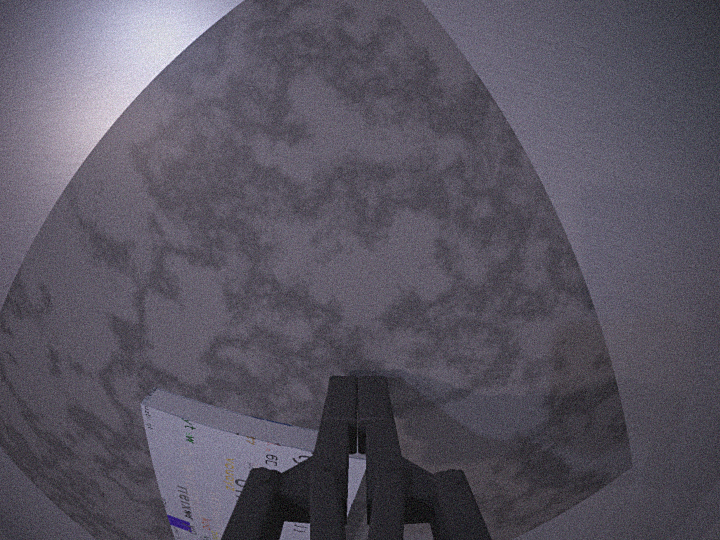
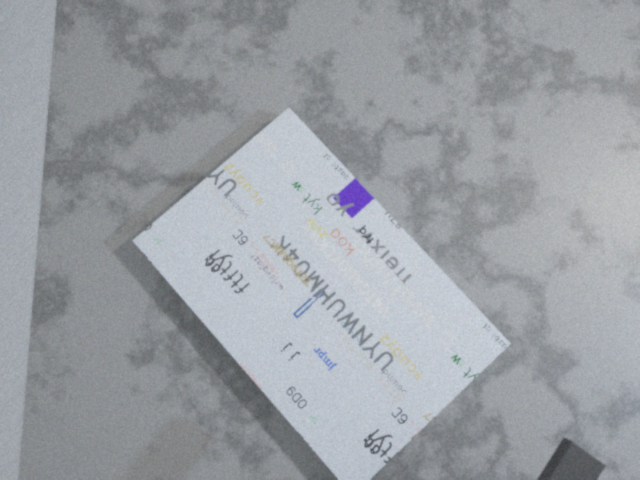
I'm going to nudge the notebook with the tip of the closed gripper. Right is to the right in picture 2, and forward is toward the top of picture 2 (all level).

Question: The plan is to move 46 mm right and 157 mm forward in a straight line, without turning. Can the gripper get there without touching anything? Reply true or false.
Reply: false
